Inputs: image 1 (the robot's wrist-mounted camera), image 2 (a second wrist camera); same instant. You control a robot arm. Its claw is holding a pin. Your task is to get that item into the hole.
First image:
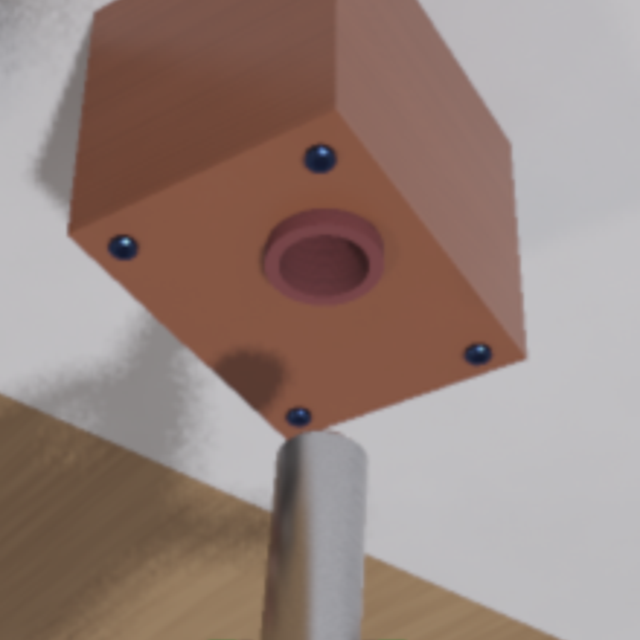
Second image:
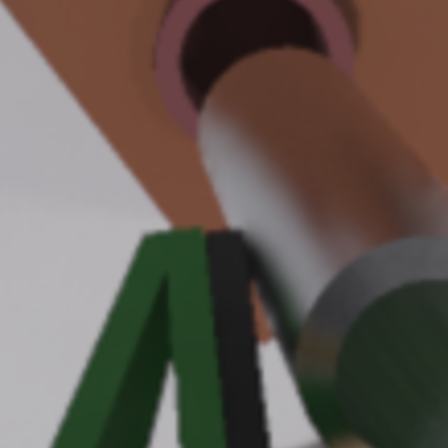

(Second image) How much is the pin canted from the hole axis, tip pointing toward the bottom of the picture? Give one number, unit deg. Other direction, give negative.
-1
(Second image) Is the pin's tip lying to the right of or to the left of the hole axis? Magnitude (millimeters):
0 mm
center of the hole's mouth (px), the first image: (324, 266)
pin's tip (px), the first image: (322, 450)
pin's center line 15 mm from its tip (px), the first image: (316, 551)
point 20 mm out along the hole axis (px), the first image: (323, 386)
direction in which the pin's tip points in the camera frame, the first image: [0.08, -0.86, 0.50]
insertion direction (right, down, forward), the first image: [0.03, -0.87, 0.48]
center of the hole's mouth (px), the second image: (255, 63)
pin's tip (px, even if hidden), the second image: (282, 129)
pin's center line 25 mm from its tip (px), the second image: (338, 220)
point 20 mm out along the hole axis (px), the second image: (272, 105)
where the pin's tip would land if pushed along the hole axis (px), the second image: (255, 63)
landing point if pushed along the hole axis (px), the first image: (324, 266)
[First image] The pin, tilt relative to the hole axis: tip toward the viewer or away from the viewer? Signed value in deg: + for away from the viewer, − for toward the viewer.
+2
